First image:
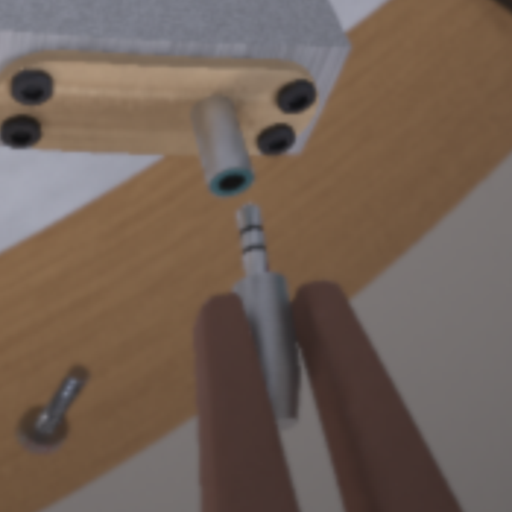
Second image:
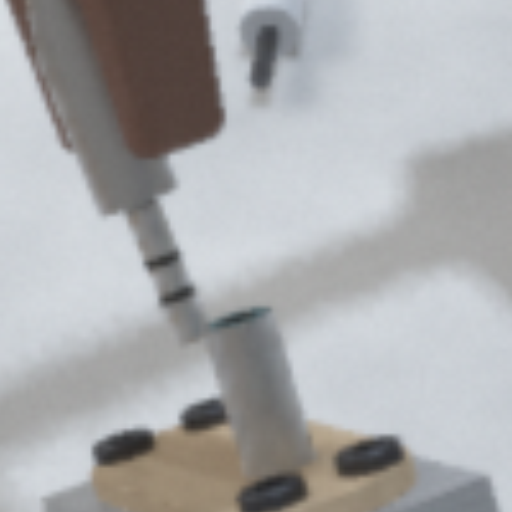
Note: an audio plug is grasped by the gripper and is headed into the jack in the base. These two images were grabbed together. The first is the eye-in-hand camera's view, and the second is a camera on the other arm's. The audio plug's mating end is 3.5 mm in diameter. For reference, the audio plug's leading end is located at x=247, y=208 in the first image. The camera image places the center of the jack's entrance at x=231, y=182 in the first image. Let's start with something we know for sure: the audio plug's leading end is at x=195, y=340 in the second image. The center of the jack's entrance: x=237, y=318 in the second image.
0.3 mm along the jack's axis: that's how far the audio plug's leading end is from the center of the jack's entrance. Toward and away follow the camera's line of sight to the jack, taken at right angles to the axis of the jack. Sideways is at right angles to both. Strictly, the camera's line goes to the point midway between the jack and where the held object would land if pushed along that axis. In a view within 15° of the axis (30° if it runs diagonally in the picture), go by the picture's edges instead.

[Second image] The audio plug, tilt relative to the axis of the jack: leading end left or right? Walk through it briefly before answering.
Leading end at x=195, y=340
30 mm back along its center line: x=75, y=40
If it were straight, that would be at x=102, y=32
The difference has a component of 28.9 px left
At about 11.0 px/mm, that's 28.9 / 11.0 = 2.6 mm
Its rear end leans asin(2.6 / 30) = 5° that way, so its leading end points right
Answer: Right

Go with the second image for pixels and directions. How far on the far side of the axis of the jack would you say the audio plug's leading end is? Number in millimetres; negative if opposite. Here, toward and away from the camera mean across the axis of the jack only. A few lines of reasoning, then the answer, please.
The second image: leading end at x=195, y=340, jack at x=237, y=318
The first image: leading end at x=247, y=208, jack at x=231, y=182
Let g be the gap along the axis, d the offset away from the second image's camera, and s the offset to the right in the second image
s ≈ -4.3 mm
In the second image it looks -0.8 mm out along the axis: 0.98 g + 0.18 d = -0.8
In the first image it looks 1.3 mm across the axis (right is positive): -0.7 d + 0.71 s = 1.3
Solving: g = 0.3 mm, d = -6.2 mm
Answer: -6.2
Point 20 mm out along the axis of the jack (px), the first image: x=261, y=292
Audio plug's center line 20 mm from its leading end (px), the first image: x=264, y=321
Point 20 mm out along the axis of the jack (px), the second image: x=177, y=118
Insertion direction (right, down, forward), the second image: [0.27, 0.95, 0.15]
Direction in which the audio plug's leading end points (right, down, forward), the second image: [0.35, 0.93, 0.12]
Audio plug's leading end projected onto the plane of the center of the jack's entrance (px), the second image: x=196, y=343
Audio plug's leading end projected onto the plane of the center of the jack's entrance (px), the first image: x=247, y=207

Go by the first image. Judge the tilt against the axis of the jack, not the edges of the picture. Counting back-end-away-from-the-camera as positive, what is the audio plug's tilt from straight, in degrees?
2 degrees
